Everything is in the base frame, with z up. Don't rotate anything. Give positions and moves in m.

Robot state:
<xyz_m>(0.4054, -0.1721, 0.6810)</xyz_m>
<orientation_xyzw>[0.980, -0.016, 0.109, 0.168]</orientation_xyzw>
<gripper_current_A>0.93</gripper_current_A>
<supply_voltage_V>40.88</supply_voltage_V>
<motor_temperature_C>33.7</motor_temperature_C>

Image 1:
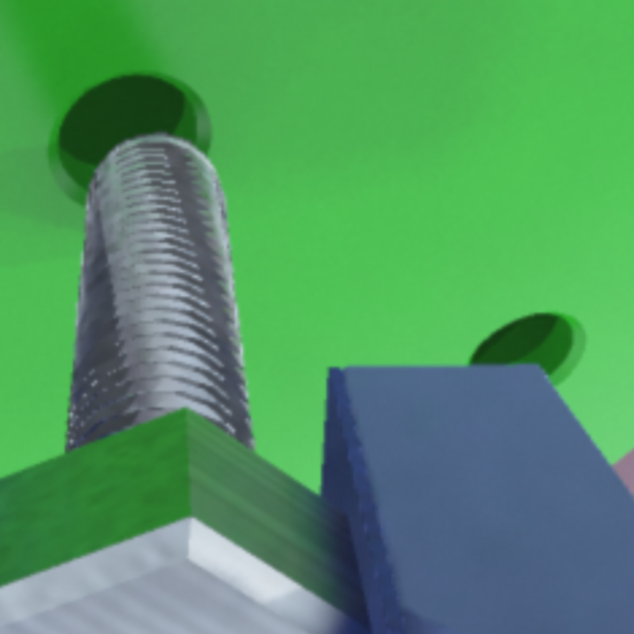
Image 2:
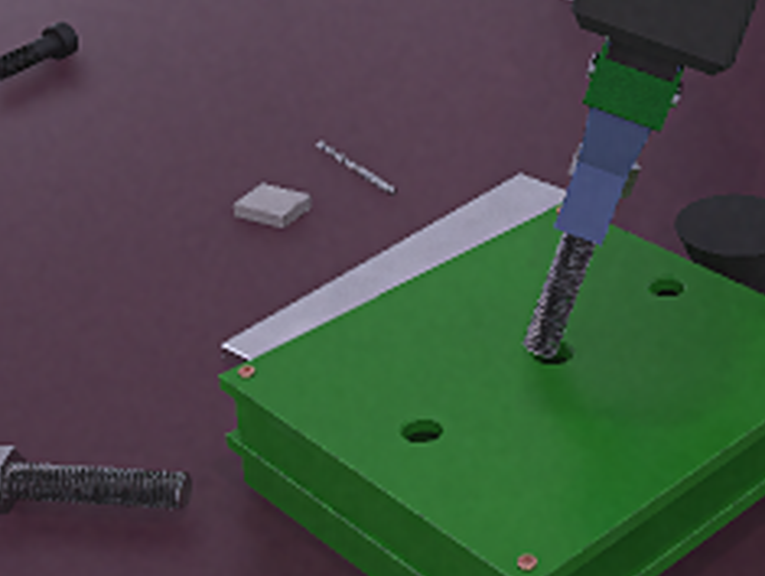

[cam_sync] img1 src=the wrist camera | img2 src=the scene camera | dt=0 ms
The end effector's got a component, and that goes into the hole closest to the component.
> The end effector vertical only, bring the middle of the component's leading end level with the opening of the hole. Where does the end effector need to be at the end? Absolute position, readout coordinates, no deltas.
(0.4054, -0.1721, 0.6791)
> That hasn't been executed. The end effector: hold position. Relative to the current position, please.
(0.0000, 0.0000, 0.0000)
